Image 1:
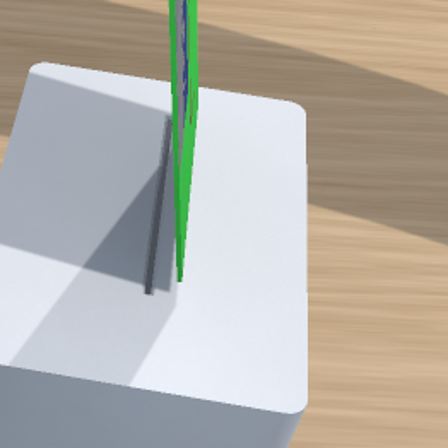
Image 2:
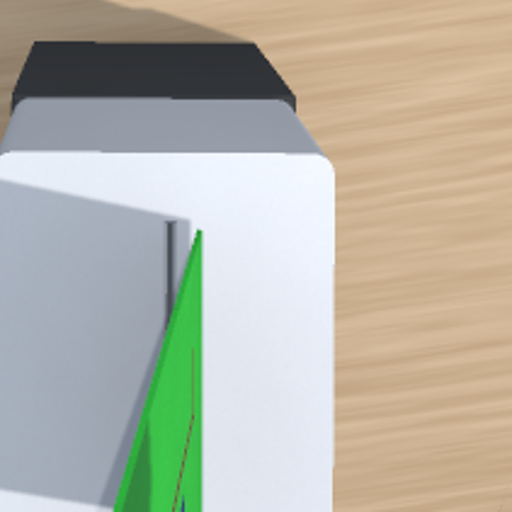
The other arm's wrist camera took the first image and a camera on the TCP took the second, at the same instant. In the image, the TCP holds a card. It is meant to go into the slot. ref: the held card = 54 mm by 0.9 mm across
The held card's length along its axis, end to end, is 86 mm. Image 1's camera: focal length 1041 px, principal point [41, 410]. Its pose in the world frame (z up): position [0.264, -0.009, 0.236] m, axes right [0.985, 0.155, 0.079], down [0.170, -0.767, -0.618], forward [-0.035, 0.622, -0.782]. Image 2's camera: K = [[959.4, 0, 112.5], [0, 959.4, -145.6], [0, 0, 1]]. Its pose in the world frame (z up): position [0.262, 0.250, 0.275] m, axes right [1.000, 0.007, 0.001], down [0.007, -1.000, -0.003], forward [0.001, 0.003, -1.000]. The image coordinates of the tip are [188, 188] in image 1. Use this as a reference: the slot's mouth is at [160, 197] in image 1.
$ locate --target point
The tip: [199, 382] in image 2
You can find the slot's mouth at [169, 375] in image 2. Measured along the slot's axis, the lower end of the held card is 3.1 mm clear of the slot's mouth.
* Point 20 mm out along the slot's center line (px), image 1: [178, 113]
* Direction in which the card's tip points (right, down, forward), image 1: [0.12, 0.64, 0.76]
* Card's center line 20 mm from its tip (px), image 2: [185, 450]
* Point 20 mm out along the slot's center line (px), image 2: [177, 443]
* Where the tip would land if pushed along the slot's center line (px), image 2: [198, 372]
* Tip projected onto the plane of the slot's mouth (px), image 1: [185, 200]
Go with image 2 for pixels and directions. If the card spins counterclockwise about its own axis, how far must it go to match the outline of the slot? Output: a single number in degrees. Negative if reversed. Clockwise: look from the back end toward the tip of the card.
0
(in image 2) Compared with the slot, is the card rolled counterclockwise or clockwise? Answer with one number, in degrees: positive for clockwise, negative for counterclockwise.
0
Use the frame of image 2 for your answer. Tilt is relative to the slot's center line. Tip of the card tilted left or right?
Right
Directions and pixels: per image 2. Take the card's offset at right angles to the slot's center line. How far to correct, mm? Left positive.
5.1 mm
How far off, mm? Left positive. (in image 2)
-5.1 mm
